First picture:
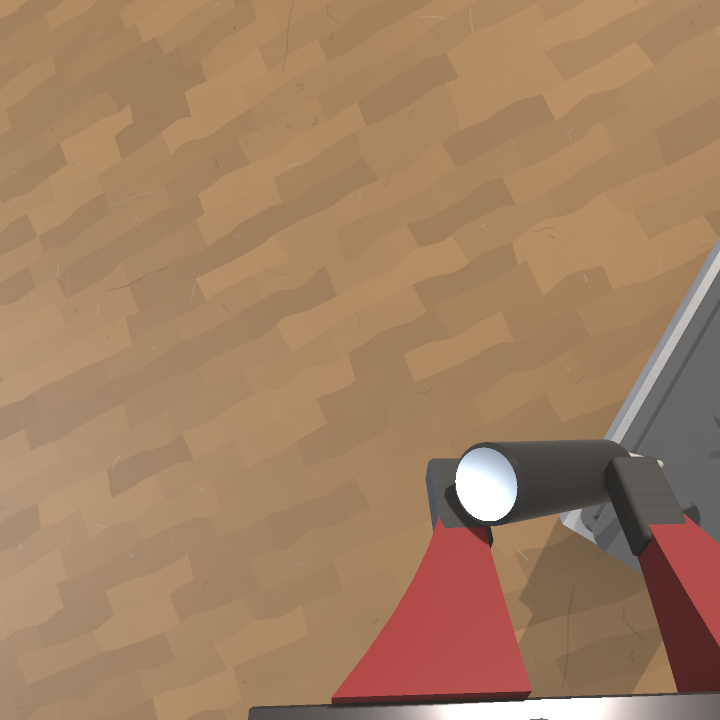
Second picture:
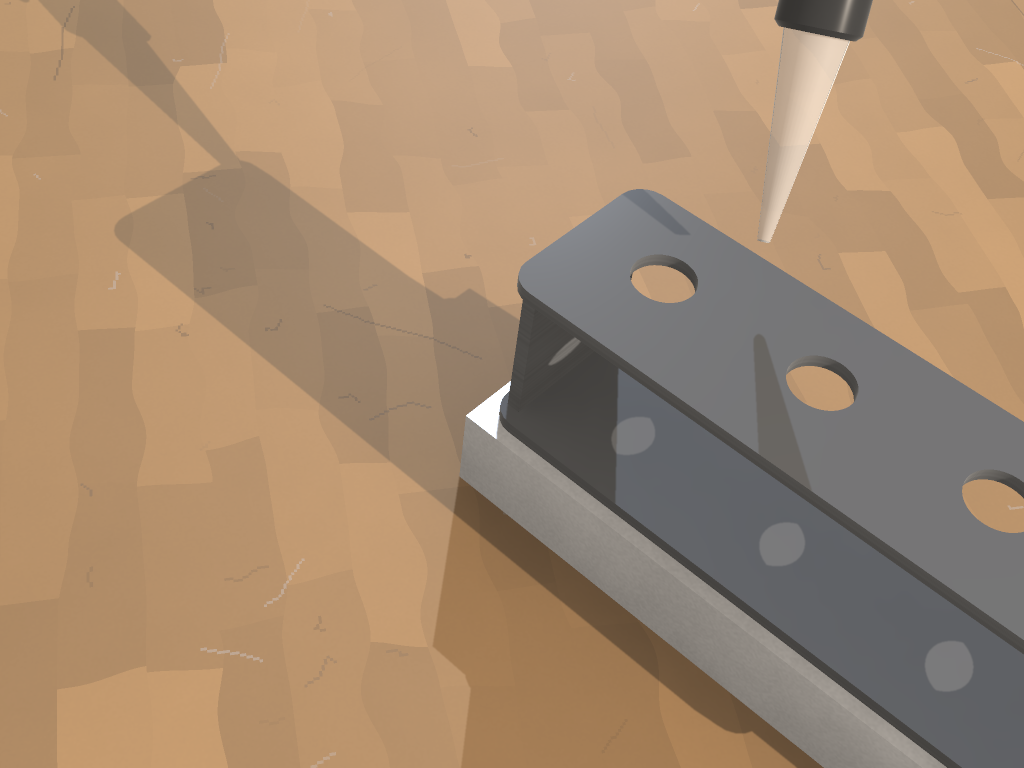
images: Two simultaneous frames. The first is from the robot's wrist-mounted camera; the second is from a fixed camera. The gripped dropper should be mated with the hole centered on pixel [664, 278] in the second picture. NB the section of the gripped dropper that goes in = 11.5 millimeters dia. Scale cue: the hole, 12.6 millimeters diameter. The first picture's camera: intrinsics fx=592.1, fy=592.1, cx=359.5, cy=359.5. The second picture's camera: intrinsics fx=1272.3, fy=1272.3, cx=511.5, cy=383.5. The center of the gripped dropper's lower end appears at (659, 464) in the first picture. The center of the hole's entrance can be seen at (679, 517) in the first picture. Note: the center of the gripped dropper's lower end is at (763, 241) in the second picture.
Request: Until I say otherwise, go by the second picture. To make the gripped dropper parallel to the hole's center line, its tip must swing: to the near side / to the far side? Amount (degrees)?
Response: Far side, 31°
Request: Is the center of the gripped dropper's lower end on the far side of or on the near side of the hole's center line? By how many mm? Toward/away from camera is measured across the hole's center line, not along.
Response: Far side, 8 mm
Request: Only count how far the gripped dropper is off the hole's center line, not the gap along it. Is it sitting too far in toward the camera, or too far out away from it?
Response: Too far out away from it
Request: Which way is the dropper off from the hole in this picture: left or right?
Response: right
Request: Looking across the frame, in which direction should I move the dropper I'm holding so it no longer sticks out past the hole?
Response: To the left.
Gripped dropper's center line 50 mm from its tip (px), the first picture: (580, 473)
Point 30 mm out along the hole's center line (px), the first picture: (711, 535)
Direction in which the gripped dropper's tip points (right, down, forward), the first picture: [0.71, 0.08, 0.70]
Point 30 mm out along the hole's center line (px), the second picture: (698, 147)
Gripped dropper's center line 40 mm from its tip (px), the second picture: (822, 12)
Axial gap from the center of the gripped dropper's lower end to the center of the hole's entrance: 8 mm
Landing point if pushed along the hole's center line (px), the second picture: (752, 273)
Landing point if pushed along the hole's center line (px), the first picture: (652, 462)
